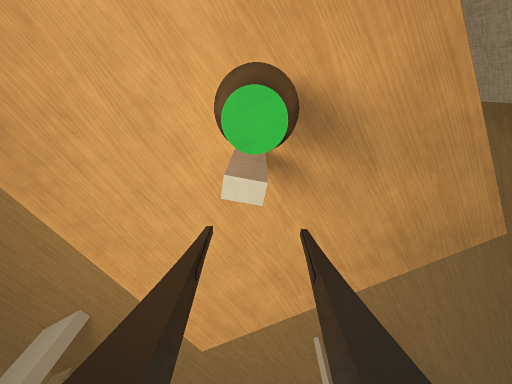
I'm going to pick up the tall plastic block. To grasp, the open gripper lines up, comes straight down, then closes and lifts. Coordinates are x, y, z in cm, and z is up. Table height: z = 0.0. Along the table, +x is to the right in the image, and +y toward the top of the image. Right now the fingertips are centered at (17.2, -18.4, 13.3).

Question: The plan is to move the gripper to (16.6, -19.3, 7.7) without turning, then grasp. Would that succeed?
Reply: No.
